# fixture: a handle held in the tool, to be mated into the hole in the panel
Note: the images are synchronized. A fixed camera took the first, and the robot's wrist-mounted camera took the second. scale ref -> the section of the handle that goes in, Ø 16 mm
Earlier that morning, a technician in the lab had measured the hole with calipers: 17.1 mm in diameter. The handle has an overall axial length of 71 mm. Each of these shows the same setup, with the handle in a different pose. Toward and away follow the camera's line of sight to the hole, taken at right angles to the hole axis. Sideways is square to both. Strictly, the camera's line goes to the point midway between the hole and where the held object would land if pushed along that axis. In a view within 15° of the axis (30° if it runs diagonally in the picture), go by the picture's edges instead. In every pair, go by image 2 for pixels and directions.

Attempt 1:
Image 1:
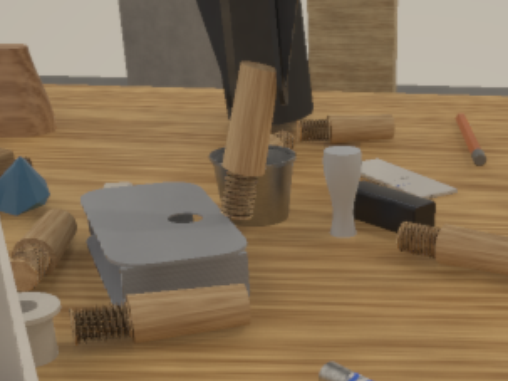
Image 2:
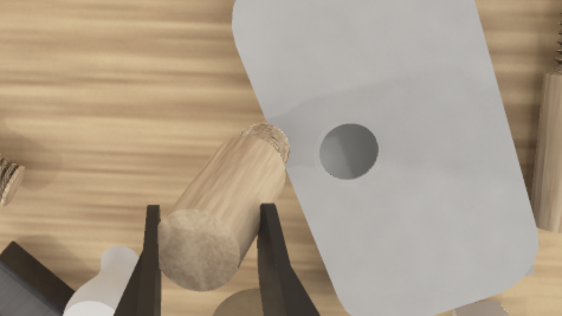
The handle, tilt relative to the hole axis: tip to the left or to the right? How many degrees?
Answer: 12° right
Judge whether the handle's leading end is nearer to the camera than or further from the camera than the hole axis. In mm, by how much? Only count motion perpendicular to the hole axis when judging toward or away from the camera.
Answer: 10.8 mm nearer
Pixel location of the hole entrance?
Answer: (349, 152)

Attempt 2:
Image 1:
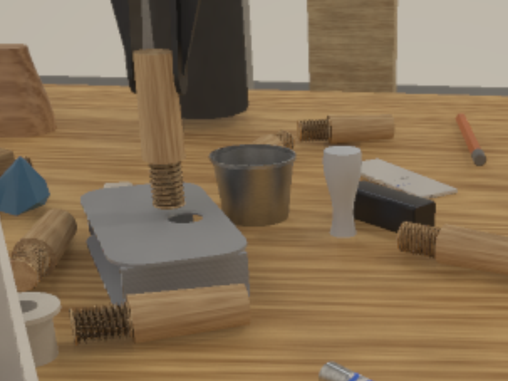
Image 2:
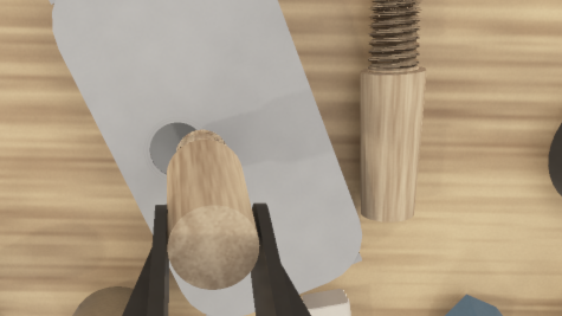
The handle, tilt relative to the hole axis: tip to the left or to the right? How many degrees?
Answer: 0°
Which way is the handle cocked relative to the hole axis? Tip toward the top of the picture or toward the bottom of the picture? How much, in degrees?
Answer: 0°
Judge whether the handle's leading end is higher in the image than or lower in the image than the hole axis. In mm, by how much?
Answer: 0.1 mm higher
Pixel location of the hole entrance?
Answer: (177, 150)

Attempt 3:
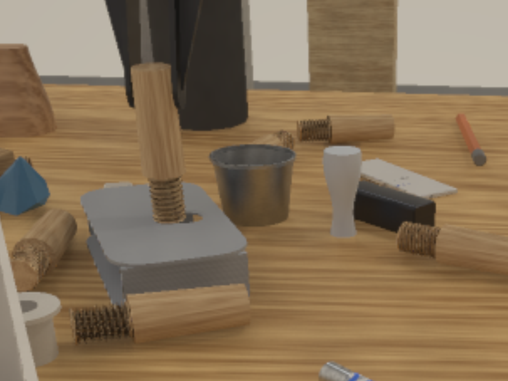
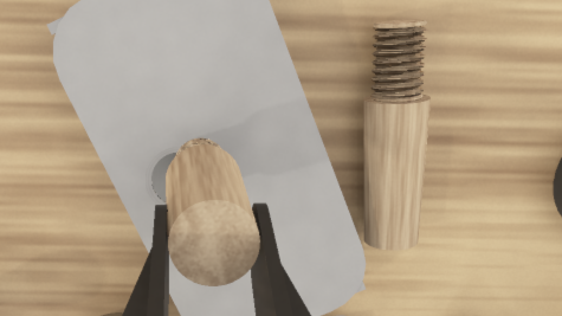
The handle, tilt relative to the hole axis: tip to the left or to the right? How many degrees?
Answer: 1° left
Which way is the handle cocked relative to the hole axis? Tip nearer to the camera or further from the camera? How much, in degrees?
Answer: 2° further
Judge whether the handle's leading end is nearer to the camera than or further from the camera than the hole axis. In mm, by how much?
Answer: 5.2 mm nearer
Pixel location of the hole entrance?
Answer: (179, 180)

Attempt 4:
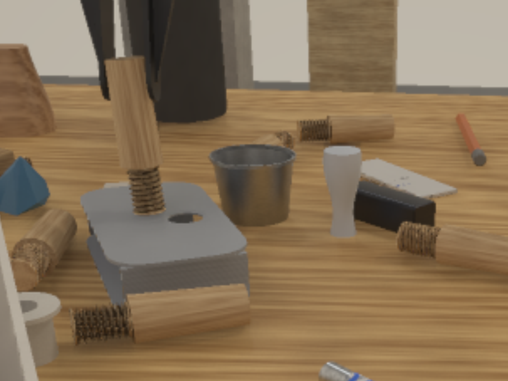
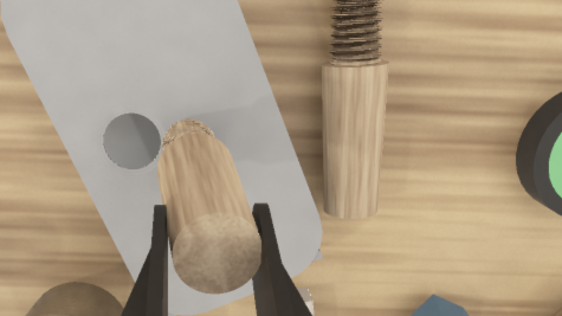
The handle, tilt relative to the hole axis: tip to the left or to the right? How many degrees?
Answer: 4° left
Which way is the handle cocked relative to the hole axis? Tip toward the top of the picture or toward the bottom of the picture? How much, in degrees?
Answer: 4° up
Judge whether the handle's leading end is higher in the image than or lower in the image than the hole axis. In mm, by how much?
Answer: 0.1 mm lower
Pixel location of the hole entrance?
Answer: (131, 142)

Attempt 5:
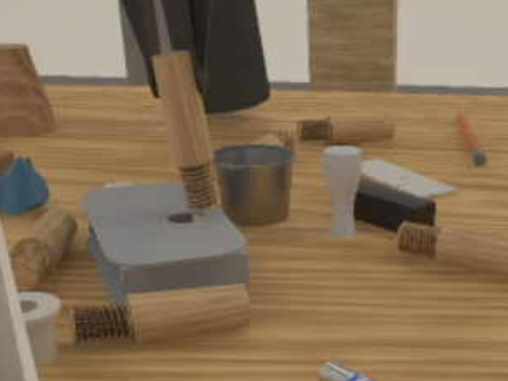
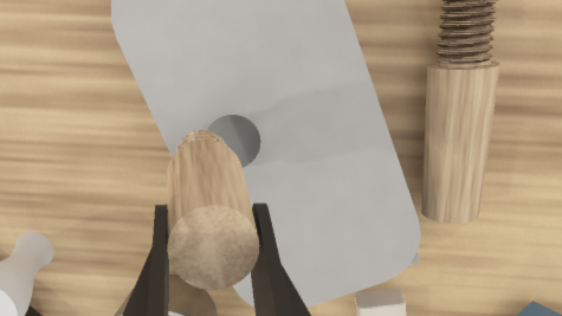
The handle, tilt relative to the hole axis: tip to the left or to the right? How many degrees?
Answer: 6° left
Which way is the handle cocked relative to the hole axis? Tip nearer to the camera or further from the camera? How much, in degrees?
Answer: 3° further
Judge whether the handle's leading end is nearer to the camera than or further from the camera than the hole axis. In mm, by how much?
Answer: 4.0 mm further
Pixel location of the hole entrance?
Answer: (232, 143)

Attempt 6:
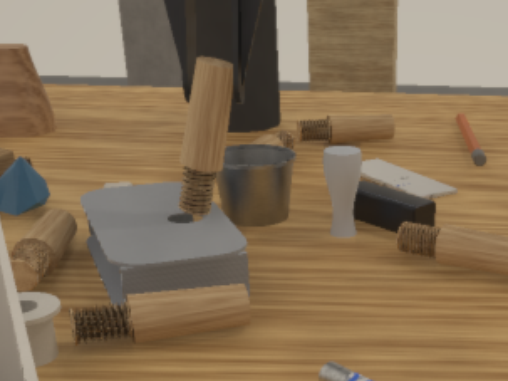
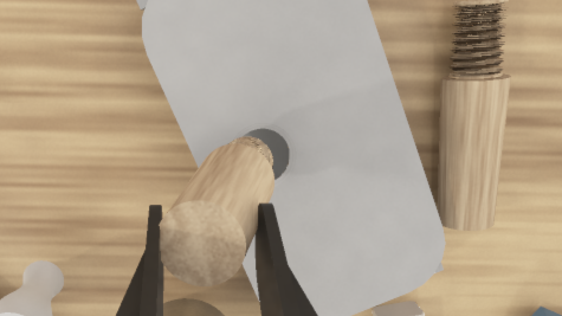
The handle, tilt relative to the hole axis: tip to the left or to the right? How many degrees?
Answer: 13° right
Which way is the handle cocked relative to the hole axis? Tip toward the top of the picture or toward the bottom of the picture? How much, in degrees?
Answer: 0°
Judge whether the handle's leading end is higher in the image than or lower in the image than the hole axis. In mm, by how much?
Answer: 0.6 mm lower
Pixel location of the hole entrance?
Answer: (261, 157)
